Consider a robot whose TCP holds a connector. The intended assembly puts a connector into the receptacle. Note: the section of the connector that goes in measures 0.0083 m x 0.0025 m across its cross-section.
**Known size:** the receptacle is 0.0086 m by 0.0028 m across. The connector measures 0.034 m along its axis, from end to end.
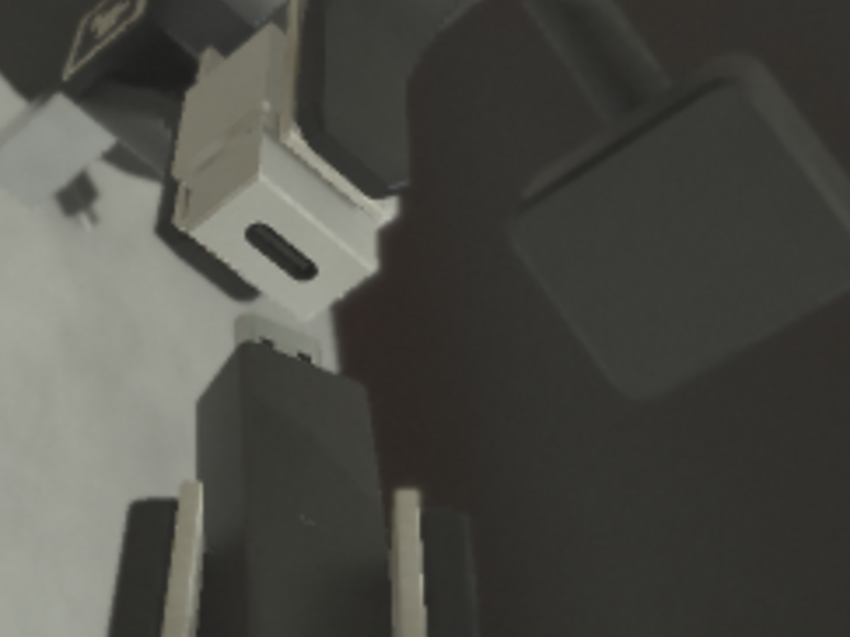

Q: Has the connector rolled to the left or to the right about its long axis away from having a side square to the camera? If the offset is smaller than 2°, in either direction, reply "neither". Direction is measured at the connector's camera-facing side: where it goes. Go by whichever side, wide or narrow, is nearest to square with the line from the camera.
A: Right

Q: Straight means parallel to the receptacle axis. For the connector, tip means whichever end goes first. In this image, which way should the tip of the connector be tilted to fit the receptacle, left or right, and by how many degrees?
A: Right, 5 degrees

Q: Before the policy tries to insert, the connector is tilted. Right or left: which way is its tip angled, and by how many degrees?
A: Left, 5 degrees

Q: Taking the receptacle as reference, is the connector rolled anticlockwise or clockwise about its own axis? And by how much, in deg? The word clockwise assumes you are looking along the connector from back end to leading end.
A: Anticlockwise, 15°

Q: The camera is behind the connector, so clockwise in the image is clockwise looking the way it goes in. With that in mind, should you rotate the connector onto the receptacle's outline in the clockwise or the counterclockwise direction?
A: Rotate it in the clockwise direction.

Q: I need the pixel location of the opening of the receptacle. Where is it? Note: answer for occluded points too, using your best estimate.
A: (281, 252)

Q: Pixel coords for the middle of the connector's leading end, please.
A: (276, 333)

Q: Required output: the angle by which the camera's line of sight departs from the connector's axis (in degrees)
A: 43°

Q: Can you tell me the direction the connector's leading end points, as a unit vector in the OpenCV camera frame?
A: [-0.07, -0.49, 0.87]

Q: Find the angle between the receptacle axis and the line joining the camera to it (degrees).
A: 40°

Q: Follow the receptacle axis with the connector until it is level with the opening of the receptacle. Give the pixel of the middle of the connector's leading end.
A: (281, 252)

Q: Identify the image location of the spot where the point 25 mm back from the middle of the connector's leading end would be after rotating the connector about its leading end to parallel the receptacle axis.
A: (261, 580)
